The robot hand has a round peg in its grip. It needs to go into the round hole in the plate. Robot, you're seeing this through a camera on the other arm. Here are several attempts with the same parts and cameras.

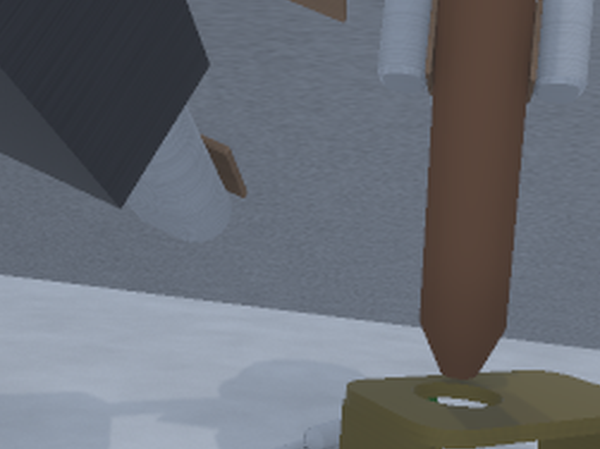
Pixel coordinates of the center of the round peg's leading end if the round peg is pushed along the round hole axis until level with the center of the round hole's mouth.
(458, 382)
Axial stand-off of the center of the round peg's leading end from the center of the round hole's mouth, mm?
3.5 mm

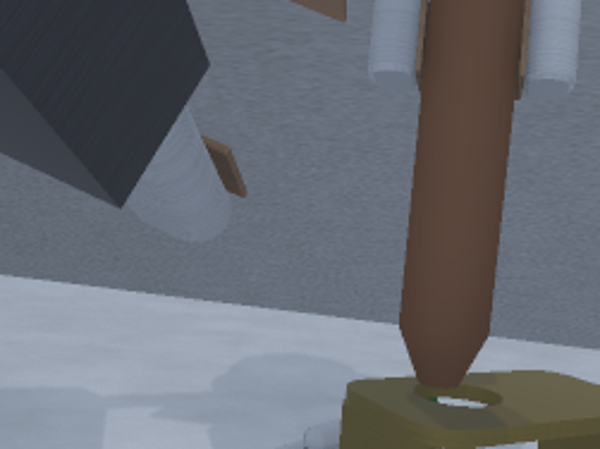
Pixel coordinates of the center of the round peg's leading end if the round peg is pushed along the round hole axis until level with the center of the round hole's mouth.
(437, 390)
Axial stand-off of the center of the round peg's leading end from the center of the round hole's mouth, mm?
2.3 mm

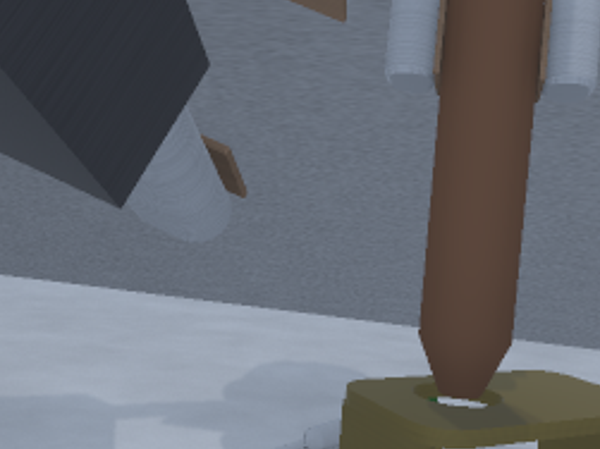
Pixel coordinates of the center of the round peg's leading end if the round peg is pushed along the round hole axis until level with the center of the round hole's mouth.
(459, 398)
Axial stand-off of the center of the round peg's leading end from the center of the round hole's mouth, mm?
1.5 mm

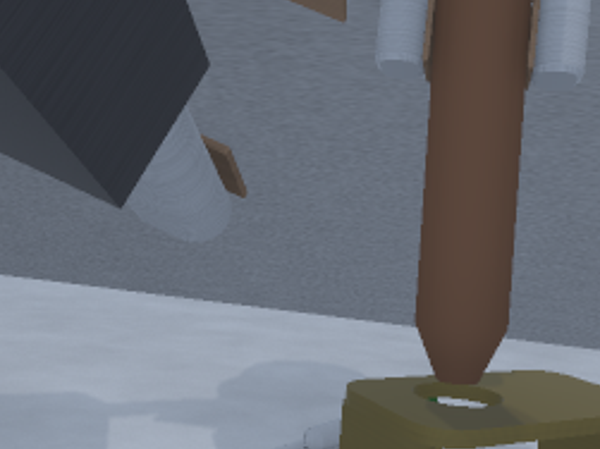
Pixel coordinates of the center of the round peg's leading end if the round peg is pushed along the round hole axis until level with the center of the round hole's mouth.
(455, 398)
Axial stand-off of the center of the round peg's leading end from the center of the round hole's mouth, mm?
5.1 mm

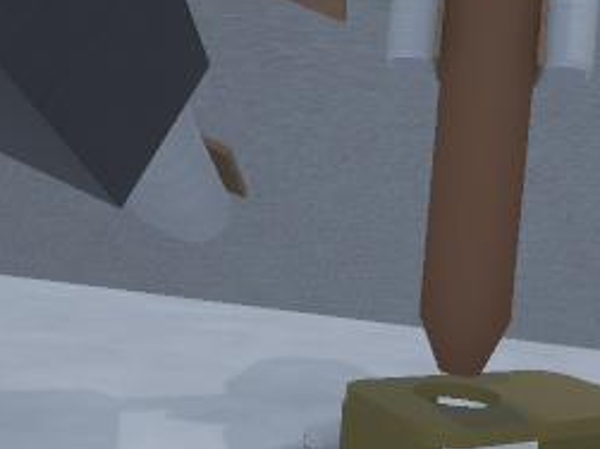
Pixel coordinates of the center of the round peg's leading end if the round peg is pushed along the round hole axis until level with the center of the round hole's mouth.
(457, 394)
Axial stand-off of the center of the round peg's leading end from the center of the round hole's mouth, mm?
6.5 mm

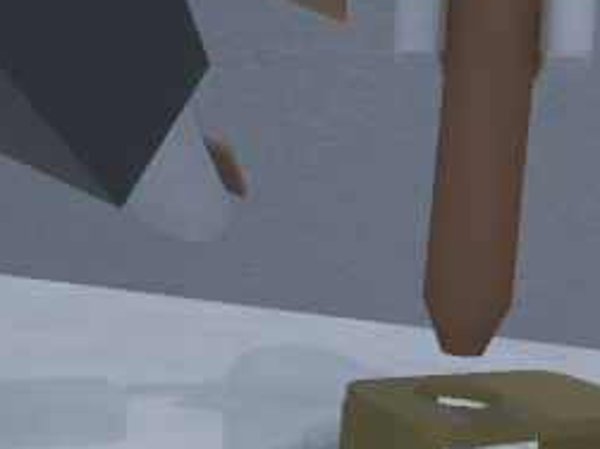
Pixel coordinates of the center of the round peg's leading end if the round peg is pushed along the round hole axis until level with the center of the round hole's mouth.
(458, 388)
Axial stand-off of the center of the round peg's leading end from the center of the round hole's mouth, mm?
10.6 mm

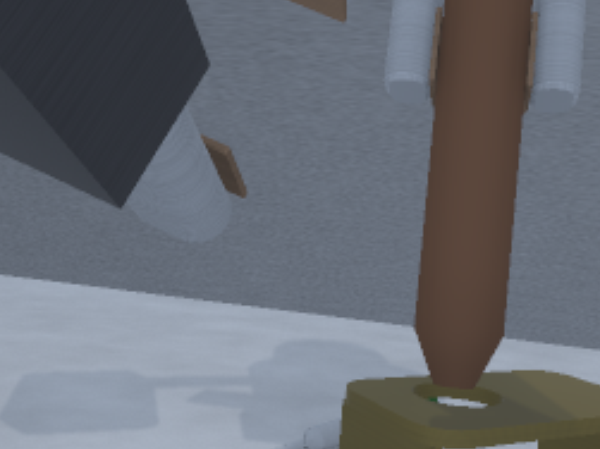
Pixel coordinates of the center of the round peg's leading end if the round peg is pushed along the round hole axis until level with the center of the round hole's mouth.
(453, 391)
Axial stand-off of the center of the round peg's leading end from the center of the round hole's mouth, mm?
1.8 mm

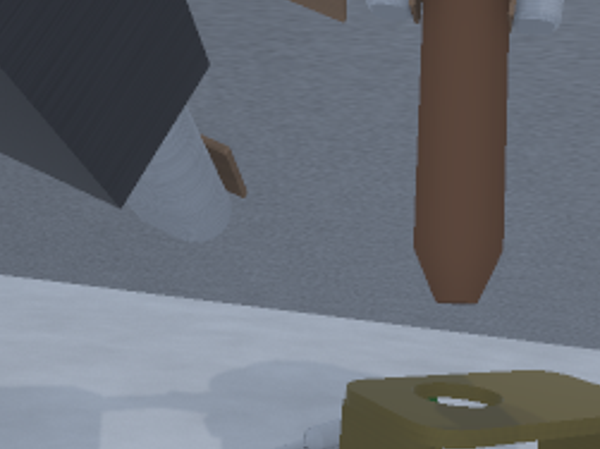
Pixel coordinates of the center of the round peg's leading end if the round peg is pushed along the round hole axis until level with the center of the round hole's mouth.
(448, 391)
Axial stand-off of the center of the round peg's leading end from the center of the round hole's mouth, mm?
26.0 mm
